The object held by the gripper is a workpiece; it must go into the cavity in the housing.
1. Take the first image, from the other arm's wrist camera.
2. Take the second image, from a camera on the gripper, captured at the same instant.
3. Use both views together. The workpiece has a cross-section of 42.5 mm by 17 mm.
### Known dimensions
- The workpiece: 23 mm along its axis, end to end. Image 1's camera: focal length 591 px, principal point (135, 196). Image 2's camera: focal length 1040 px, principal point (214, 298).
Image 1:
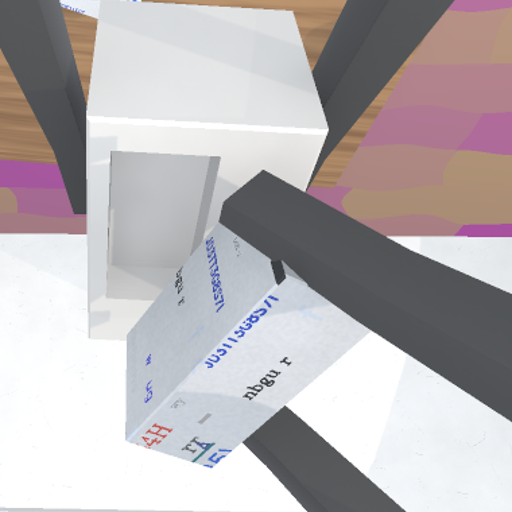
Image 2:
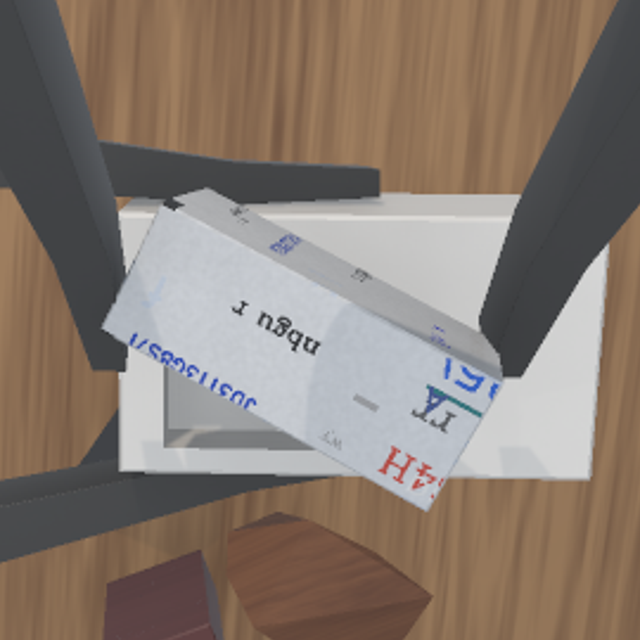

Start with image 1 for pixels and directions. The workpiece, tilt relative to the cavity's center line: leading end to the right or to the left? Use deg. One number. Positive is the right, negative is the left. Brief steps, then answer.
Leading end at (224, 279)
20 mm back along its center line: (240, 370)
If it were straight, that would be at (234, 384)
The difference has a component of 5.6 px to the right
At about 6.5 px/mm, that's 5.6 / 6.5 = 0.9 mm
Its back end leans asin(0.9 / 20) = 3° that way, so its leading end points to the left
Answer: -3
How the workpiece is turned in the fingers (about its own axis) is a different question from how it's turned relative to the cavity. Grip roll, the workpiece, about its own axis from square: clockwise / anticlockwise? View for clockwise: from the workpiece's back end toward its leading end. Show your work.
Across its leading end, its midline runs from (184, 262) to (262, 295)
Square in the fingers, that would run from (177, 277) to (270, 281)
So it's rolled about 26° clockwise
Answer: clockwise
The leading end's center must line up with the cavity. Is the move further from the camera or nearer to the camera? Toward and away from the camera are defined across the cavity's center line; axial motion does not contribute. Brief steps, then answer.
Image 1: leading end at (224, 279), cavity at (155, 237)
Image 2: leading end at (319, 318), cavity at (315, 390)
Let g be the gap along the axis, d the offset away from image 1's camera, and s the offset to the right in image 1
s ≈ 12.4 mm
In image 1 it looks 7.6 mm out along the axis: 0.78 g + 0.63 d - 0.04 s = 7.6
In image 2 it looks 2.9 mm across the axis (right is positive): 0.99 d + 0.11 s = 2.9
Solving: g = 9.1 mm, d = 1.6 mm
Answer: nearer
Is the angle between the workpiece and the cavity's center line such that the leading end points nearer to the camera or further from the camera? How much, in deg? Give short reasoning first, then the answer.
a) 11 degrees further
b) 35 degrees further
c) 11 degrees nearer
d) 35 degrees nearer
If it were straight, the workpiece would be seen about 55° from end-on
It's seen about 44° from end-on
Its back end leans 55 - 44 = 11° nearer to the camera, so its leading end points further from the camera
Answer: a
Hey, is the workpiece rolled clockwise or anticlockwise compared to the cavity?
clockwise
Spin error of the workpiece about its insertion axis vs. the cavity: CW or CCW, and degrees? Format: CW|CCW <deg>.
CW 26
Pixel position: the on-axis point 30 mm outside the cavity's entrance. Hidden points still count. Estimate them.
(155, 386)
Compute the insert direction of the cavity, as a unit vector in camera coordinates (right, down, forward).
[0.02, -0.73, 0.68]
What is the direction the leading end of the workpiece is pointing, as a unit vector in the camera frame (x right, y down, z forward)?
[0.00, -0.58, 0.81]
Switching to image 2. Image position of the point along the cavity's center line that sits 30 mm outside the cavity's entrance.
(332, 460)
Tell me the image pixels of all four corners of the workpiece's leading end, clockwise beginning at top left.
(208, 187), (496, 340), (431, 450), (154, 297)
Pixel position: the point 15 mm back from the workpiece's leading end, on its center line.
(303, 341)
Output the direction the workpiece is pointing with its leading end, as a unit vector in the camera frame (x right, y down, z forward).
[0.22, -0.17, 0.96]
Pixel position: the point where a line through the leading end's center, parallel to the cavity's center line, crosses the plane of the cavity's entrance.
(315, 305)
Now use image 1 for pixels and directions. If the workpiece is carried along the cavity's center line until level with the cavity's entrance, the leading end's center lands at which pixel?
(220, 239)
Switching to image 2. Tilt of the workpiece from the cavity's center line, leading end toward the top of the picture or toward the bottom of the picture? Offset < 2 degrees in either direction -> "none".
none
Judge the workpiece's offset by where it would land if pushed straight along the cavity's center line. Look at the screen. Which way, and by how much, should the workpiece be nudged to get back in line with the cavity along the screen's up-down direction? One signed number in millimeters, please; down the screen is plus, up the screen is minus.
+12.4 mm
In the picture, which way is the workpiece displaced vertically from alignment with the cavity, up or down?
Up
